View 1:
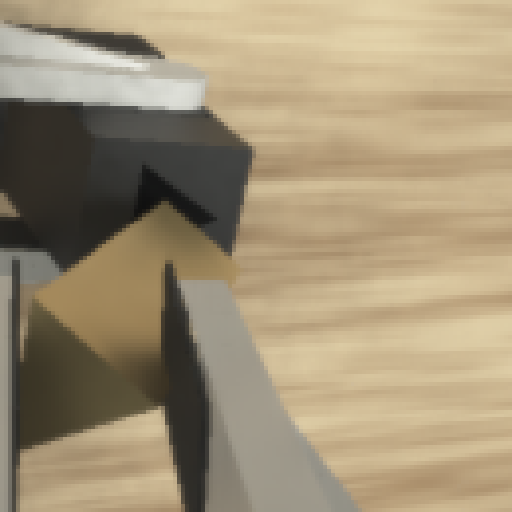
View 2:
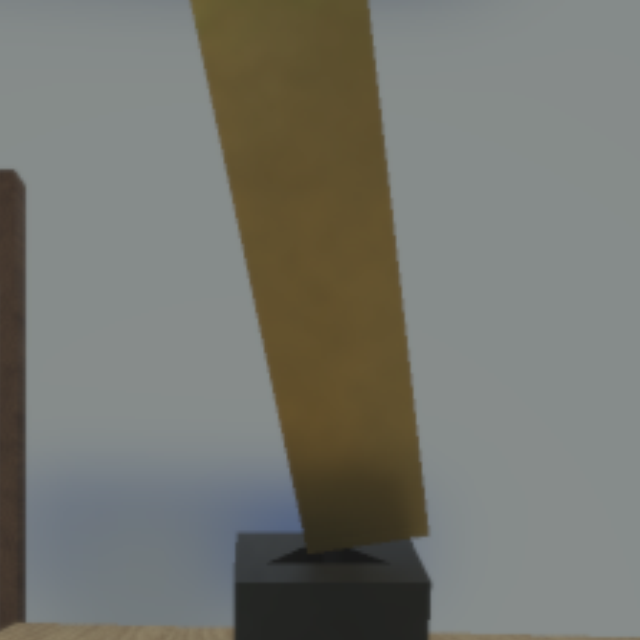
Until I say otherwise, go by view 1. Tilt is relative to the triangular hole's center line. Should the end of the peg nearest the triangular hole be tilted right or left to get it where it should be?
left
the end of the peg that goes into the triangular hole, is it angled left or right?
right
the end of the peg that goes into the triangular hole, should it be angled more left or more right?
left
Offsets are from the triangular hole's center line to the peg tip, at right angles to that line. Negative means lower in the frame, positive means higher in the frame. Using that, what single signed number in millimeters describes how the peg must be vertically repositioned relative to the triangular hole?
+4 mm
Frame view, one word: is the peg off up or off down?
down
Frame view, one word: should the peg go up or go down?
up
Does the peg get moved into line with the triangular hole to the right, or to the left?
left
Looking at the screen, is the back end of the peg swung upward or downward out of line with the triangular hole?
upward
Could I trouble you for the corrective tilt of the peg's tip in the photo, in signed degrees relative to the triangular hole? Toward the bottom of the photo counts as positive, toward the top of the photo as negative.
-15°
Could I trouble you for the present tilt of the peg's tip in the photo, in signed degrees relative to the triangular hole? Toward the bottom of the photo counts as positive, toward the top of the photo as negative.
+15°
